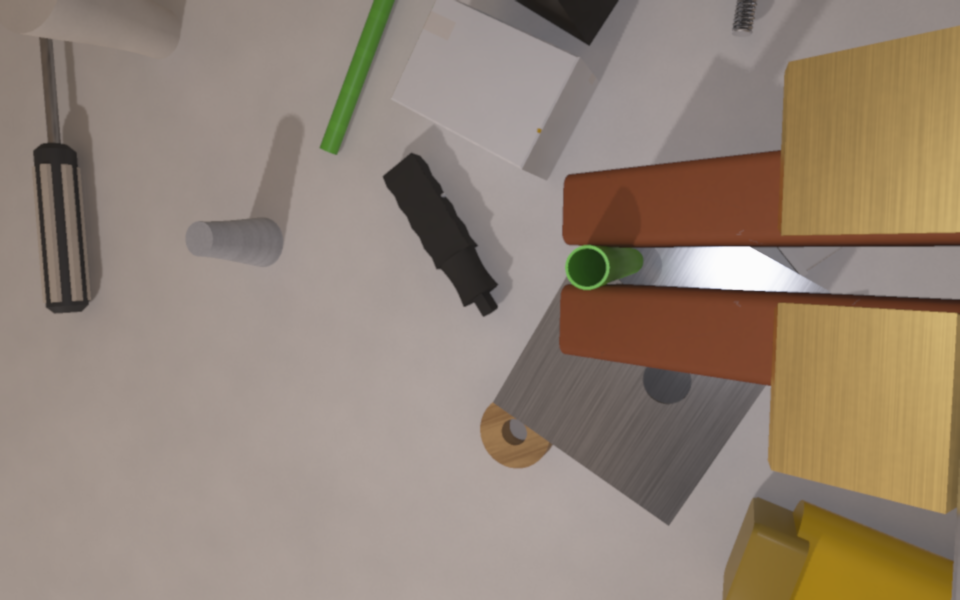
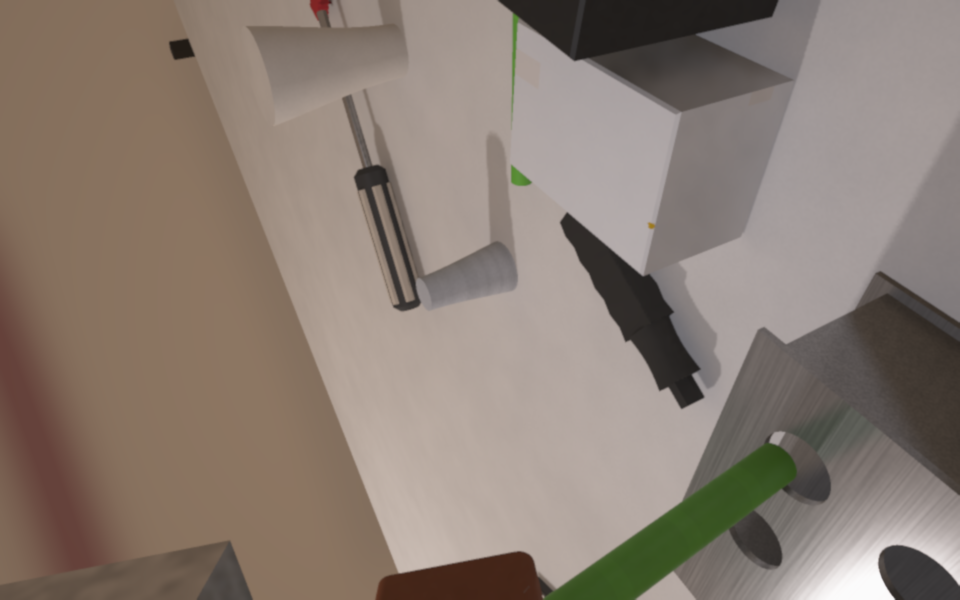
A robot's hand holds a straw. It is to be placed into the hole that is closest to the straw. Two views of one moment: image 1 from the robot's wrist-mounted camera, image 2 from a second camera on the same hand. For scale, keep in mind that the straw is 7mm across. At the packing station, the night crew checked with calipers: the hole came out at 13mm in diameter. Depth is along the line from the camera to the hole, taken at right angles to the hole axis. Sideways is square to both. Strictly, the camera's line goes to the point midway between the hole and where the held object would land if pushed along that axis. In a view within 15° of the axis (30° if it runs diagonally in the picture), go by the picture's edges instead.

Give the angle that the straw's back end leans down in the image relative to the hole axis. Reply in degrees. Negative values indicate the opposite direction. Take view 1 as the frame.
1
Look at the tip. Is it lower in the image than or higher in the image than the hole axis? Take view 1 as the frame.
Higher
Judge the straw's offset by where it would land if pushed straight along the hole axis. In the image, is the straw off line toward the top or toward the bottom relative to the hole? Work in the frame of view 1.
Toward the top
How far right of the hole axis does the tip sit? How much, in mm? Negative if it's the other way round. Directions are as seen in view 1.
-1.8
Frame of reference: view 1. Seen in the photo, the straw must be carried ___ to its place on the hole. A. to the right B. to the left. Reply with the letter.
A
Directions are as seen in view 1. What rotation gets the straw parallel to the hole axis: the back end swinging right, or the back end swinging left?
Left
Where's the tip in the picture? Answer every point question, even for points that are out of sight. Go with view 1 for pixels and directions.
[630, 261]
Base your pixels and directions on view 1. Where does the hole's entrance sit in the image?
[638, 266]
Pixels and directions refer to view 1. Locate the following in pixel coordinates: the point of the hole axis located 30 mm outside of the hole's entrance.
[619, 265]
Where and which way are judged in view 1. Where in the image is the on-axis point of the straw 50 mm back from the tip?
[609, 264]
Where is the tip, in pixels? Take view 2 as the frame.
[777, 462]
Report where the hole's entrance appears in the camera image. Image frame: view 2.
[795, 468]
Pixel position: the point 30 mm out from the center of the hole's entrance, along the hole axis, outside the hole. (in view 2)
[657, 552]
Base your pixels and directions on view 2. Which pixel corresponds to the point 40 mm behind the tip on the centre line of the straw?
[597, 593]
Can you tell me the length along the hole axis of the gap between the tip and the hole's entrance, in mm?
2.0 mm
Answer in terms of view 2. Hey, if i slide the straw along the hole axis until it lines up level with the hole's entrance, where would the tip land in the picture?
[785, 457]
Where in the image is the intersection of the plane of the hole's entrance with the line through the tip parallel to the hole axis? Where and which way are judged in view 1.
[631, 261]
